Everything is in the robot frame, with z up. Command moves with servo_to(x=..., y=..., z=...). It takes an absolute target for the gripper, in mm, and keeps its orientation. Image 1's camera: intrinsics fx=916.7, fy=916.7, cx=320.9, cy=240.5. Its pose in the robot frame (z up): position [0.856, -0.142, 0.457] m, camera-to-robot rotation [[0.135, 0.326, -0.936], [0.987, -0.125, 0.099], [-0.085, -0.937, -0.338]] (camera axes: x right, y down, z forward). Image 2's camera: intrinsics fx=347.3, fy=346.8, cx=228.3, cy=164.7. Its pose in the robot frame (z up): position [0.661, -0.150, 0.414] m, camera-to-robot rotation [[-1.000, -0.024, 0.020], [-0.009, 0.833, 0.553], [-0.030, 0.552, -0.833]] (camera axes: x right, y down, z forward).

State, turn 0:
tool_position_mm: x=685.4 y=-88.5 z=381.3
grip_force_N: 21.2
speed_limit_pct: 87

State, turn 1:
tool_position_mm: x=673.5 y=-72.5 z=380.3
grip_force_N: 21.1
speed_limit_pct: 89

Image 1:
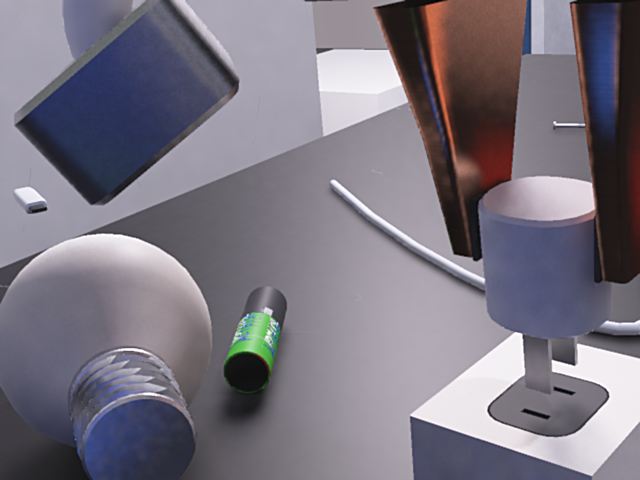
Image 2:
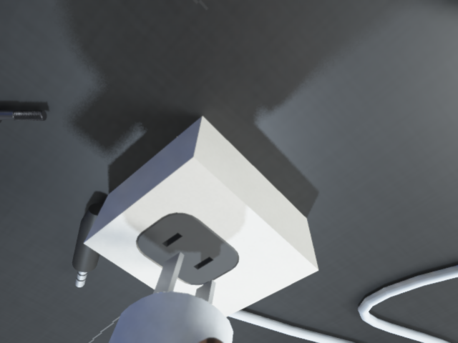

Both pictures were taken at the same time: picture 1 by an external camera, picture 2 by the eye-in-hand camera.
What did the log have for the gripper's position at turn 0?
x=685.4 y=-88.5 z=381.3

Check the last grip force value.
21.1 N
